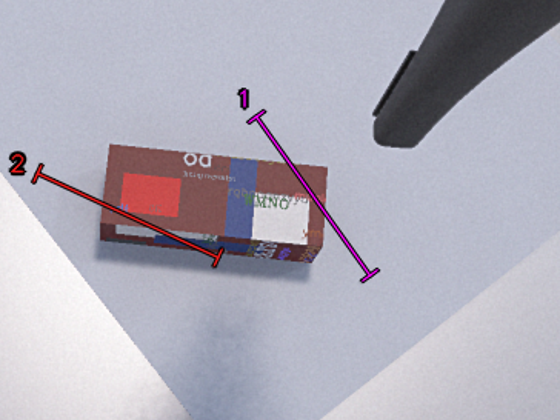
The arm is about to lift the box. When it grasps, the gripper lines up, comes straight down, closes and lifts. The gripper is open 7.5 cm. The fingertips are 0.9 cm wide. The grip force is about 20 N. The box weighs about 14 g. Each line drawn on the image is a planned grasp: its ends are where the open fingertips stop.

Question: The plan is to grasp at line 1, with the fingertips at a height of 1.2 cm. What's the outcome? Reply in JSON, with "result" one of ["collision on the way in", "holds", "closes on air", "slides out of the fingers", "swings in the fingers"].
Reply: {"result": "slides out of the fingers"}
